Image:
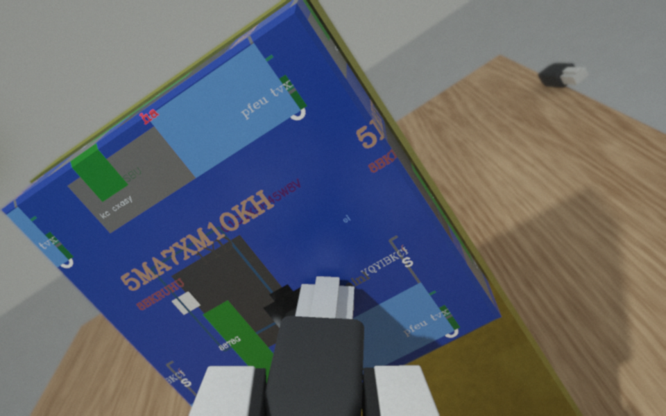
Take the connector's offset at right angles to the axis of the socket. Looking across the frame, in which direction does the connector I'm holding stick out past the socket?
To the right.

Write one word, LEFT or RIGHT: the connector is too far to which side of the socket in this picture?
RIGHT

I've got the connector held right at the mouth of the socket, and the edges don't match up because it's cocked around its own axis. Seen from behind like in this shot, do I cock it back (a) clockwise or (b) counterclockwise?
b

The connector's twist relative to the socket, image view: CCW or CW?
CW

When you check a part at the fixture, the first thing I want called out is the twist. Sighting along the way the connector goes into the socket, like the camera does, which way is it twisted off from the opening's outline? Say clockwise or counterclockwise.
clockwise

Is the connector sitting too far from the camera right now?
No

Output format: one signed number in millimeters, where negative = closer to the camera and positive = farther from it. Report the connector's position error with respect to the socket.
-4.4

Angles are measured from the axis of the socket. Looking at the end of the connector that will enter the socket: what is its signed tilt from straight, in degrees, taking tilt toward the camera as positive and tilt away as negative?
1.8°

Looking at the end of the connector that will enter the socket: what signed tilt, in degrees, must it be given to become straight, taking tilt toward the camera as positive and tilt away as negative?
-1.8°

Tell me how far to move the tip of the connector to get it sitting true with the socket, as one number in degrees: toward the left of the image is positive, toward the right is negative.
2.6°

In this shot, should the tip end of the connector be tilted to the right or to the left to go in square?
It should be tilted to the left.
